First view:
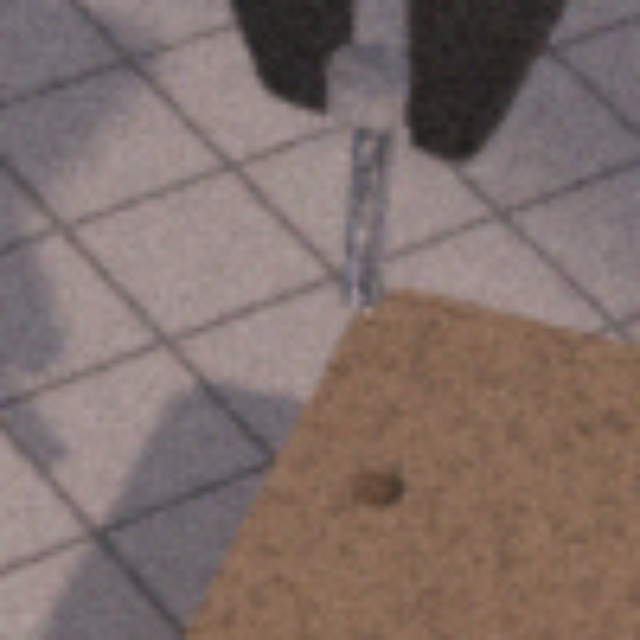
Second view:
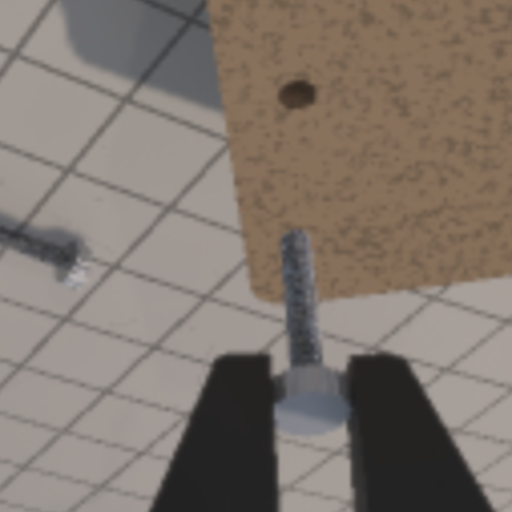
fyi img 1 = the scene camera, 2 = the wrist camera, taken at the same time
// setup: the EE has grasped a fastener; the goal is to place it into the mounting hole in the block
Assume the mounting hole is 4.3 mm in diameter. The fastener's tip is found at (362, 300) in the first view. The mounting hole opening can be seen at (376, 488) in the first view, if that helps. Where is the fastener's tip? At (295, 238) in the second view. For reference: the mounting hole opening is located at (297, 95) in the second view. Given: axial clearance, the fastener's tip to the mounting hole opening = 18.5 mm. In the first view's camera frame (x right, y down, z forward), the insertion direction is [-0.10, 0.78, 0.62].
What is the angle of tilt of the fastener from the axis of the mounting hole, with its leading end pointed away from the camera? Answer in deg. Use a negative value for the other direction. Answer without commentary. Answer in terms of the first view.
-4

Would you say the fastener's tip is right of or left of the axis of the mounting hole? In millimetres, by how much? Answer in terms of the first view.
left, 2.1 mm
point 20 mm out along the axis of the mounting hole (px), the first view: (392, 285)
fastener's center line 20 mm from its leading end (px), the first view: (377, 74)
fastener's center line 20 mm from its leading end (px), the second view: (310, 410)
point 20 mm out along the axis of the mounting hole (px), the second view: (316, 243)
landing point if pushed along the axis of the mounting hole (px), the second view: (279, 102)
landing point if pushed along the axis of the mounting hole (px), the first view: (348, 488)

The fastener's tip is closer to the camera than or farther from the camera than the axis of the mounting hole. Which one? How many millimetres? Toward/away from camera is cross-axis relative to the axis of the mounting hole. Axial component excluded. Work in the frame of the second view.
farther, 0.8 mm
